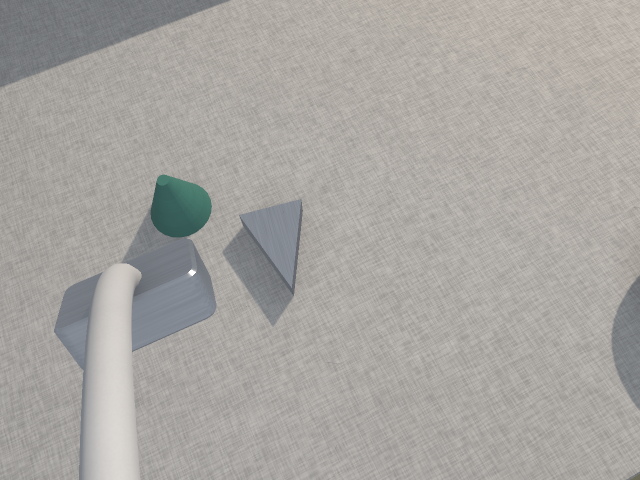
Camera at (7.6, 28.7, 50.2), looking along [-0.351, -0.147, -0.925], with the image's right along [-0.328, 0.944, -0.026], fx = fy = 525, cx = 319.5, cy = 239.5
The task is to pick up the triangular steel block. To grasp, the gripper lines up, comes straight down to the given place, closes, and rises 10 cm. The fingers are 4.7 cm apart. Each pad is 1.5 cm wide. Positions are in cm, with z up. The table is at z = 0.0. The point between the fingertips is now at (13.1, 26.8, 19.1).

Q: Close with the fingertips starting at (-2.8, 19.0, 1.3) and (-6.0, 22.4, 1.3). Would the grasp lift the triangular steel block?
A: No.
